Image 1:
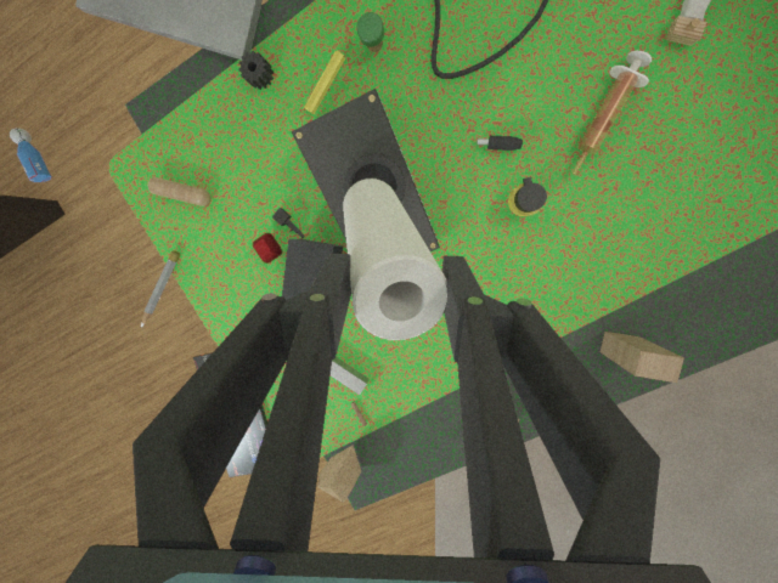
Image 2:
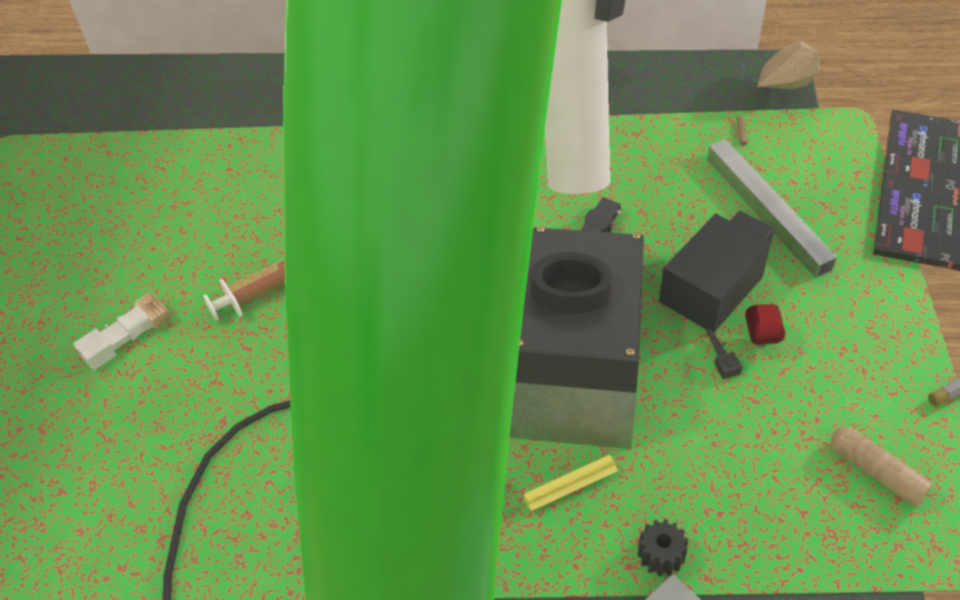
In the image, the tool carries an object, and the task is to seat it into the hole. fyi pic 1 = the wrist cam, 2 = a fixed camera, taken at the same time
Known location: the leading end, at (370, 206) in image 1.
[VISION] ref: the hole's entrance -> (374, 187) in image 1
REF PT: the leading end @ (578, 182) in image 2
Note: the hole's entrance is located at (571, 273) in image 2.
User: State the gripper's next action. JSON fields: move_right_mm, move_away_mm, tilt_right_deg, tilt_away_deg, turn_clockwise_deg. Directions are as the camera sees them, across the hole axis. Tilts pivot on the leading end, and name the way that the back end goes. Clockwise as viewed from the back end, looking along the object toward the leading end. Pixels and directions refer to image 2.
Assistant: {"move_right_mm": -1.7, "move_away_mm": -3.4, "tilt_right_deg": 5, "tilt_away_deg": -8, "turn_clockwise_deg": 0}
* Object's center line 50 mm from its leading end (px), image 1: (379, 232)
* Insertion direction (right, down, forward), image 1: [0.00, -0.41, 0.91]
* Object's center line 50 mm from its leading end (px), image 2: (575, 101)
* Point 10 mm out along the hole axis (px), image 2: (572, 259)
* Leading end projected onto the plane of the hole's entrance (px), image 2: (574, 270)
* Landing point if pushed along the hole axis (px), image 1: (374, 192)
